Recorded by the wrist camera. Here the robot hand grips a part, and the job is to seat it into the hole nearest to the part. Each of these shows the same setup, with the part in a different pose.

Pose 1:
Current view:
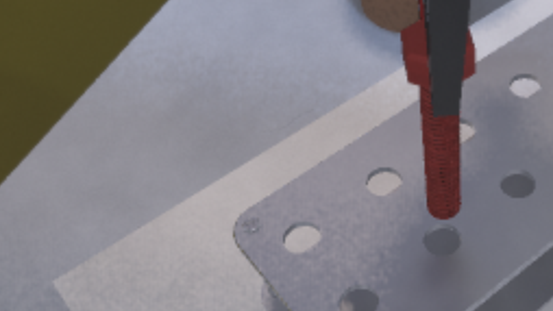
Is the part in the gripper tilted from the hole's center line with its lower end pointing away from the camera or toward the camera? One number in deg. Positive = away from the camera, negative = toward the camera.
-1
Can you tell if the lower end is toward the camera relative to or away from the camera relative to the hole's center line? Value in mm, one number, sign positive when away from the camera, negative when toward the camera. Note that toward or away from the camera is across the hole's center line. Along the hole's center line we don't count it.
+2.3
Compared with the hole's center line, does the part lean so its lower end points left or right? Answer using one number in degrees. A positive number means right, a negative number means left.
-1
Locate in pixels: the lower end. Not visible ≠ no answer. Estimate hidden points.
(443, 206)
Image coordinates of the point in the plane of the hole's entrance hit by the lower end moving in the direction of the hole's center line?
(445, 231)

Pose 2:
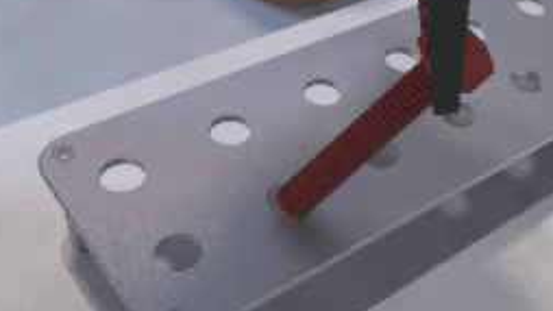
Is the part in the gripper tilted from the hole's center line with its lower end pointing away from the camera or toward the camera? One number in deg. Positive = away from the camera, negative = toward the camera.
-9
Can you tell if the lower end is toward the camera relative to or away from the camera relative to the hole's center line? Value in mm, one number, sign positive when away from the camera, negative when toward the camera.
-3.1
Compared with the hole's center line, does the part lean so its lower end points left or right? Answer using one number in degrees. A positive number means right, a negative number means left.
-33
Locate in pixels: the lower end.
(290, 204)
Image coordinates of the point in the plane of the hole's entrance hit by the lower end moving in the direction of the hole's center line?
(290, 210)

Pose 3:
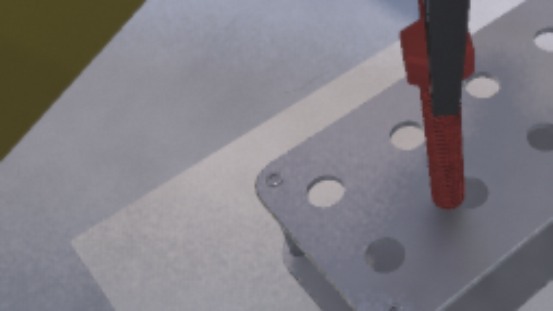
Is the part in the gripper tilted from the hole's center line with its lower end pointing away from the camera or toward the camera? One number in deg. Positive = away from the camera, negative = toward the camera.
+1
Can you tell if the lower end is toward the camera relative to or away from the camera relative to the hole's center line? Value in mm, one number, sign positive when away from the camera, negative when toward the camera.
-0.8
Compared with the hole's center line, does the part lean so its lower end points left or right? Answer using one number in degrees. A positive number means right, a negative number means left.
+1
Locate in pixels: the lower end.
(448, 196)
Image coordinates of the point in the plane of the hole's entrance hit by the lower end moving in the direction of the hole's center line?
(448, 196)

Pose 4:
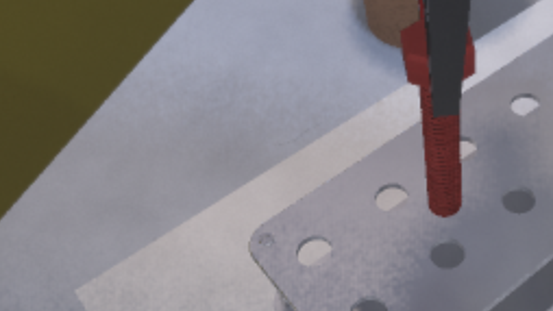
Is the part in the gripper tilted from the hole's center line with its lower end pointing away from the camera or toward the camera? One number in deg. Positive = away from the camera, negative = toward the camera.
0
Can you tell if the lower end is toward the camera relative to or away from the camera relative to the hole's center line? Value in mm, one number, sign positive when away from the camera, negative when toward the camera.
0.0
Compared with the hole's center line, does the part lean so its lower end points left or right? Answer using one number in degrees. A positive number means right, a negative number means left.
0
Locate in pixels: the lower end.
(445, 203)
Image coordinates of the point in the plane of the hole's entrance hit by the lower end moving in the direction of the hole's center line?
(447, 253)

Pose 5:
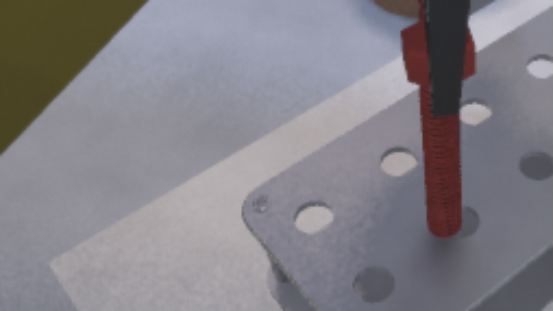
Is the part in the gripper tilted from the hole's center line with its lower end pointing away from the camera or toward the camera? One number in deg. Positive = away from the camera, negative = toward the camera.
-7
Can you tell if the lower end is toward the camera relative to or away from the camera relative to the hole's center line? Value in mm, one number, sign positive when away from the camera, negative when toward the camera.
-2.6
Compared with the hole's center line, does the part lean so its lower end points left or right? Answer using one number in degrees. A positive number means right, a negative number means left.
+1
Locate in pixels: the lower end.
(444, 225)
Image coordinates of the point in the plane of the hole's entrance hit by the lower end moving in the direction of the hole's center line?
(444, 230)

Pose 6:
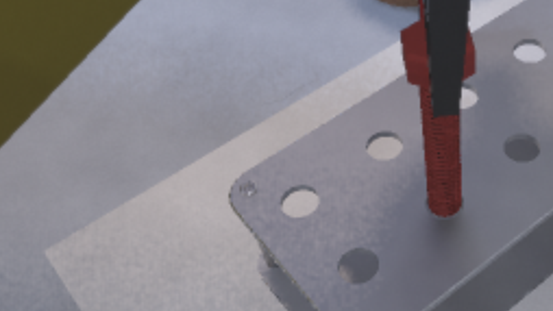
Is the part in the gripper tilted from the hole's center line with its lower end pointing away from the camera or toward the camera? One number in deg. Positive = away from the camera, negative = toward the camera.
0
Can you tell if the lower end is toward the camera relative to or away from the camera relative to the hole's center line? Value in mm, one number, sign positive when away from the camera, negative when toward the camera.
-0.5
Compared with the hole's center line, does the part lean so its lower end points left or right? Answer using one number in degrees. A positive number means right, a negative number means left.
0
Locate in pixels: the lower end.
(445, 203)
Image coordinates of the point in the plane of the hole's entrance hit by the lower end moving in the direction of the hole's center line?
(445, 205)
